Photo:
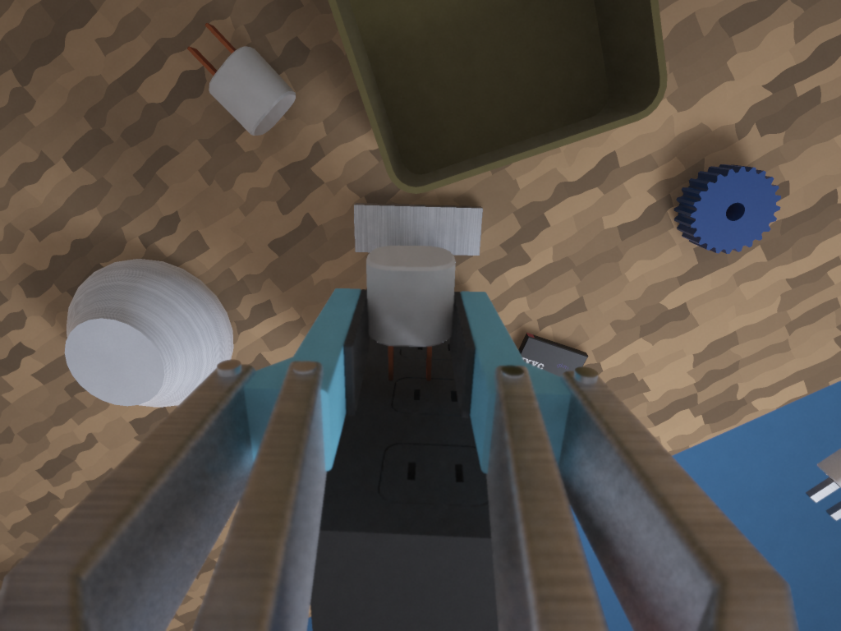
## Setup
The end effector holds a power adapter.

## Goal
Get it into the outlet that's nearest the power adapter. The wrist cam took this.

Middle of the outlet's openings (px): (435, 395)
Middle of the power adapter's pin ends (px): (409, 376)
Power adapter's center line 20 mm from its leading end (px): (410, 323)
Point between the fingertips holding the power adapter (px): (410, 318)
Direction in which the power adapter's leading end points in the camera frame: [-0.02, 0.91, 0.41]
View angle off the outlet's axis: 58.1 degrees
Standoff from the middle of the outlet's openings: 6.2 mm
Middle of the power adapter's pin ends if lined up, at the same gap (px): (436, 379)
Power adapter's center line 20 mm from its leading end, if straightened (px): (411, 322)
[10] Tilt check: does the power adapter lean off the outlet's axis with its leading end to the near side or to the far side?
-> Far side
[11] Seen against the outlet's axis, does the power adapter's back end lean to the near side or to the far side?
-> Near side
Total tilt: 1.9 degrees
